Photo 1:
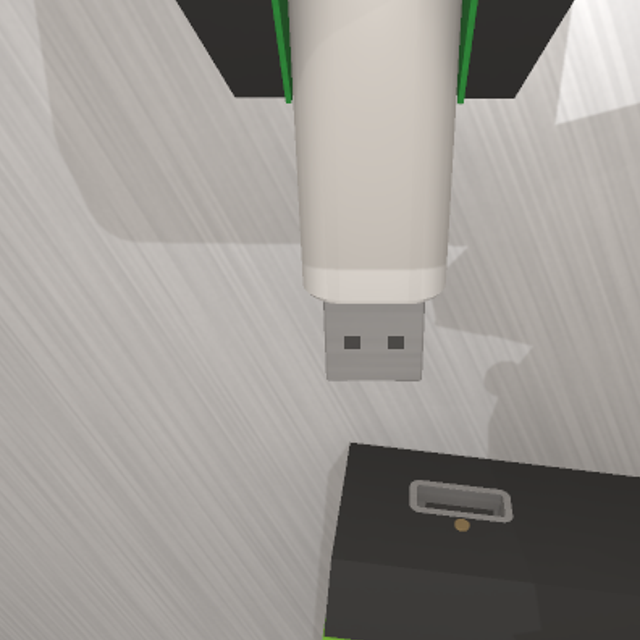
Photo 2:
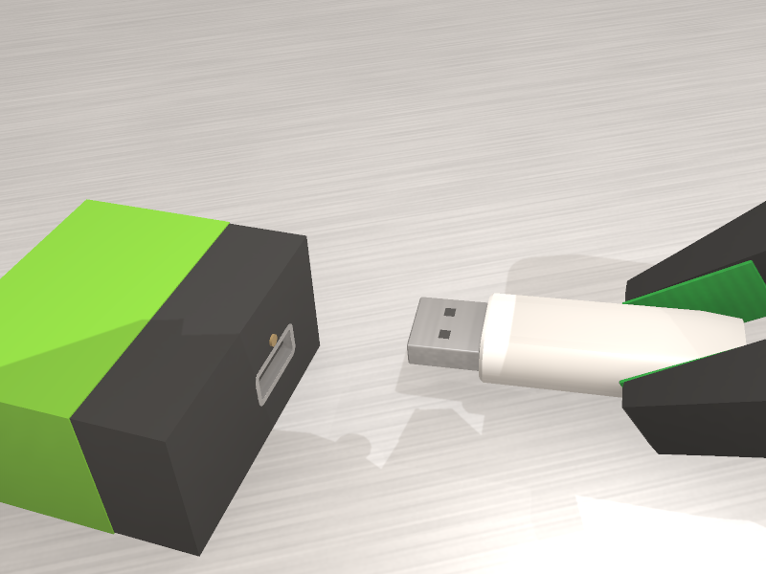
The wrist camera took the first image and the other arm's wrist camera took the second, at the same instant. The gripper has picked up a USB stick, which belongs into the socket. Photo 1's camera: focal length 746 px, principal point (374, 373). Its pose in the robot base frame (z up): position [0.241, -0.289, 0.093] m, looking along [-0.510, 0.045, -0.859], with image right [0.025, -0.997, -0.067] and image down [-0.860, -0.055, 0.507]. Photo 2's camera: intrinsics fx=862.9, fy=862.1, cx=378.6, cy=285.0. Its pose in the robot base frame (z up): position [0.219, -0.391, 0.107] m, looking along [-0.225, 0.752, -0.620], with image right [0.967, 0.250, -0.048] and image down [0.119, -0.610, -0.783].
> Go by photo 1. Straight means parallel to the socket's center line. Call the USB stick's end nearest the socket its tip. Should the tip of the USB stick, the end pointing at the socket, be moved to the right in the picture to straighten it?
No
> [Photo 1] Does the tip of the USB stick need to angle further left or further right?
Further left
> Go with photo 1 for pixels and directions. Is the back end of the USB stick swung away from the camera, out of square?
No
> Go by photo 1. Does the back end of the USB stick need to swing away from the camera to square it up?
Yes
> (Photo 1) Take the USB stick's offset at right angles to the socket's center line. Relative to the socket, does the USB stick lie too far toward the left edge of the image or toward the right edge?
It lies too far toward the left edge.
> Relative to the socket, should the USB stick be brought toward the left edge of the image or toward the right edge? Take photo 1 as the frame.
It should be brought toward the right edge.
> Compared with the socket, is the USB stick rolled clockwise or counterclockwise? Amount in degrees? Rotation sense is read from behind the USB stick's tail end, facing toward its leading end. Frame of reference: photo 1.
Counterclockwise, 4°
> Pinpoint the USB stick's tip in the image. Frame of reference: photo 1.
(374, 372)
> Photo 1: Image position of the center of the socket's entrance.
(460, 500)
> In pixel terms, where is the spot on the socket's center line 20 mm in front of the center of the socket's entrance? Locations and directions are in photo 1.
(485, 380)
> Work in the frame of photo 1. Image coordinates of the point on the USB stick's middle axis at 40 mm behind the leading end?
(374, 31)
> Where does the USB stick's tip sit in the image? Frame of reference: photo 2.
(414, 329)
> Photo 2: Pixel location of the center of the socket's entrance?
(276, 363)
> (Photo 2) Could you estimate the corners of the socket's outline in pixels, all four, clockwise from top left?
(289, 328), (292, 350), (262, 400), (258, 378)
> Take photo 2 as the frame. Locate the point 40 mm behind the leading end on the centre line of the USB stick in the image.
(662, 353)
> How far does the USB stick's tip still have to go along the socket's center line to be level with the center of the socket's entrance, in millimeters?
19.2 mm
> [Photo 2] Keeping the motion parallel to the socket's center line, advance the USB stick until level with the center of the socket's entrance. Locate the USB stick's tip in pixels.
(309, 310)
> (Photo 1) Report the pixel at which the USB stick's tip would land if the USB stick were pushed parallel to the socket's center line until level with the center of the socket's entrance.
(360, 488)
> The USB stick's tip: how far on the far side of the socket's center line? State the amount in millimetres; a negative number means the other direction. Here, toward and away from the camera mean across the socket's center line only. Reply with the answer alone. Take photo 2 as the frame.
10.1
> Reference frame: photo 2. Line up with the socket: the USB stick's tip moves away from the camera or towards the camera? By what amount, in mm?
Towards, 10.1 mm
